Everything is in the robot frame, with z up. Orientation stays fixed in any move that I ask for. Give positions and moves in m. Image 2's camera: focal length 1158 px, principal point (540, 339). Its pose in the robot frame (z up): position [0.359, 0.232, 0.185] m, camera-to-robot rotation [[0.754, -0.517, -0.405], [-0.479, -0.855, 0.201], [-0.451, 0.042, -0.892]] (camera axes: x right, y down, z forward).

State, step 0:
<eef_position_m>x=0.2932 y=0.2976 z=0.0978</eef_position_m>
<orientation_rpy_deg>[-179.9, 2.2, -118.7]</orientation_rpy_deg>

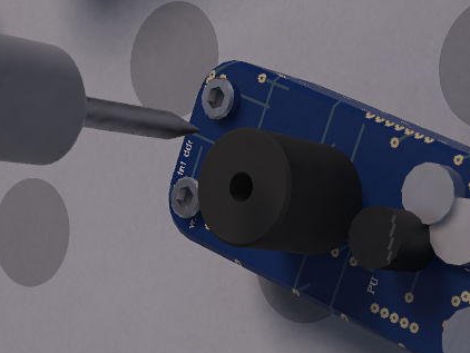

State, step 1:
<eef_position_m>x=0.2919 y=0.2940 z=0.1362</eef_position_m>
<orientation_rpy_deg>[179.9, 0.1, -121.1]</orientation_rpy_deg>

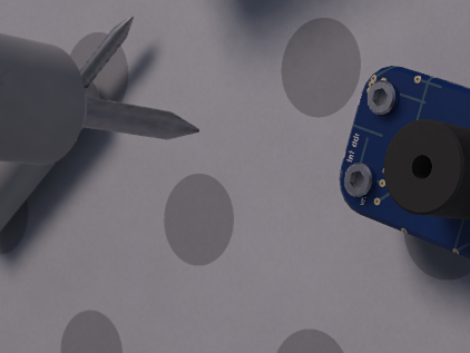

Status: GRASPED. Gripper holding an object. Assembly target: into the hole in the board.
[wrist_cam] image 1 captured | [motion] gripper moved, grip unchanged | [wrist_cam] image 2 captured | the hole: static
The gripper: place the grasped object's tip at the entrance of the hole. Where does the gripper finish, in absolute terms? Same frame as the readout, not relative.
x=0.2919 y=0.2941 z=0.0914
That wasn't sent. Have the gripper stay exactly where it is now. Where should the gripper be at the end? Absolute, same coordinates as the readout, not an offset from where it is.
x=0.2919 y=0.2940 z=0.1362
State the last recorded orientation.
[179.9, 0.1, -121.1]
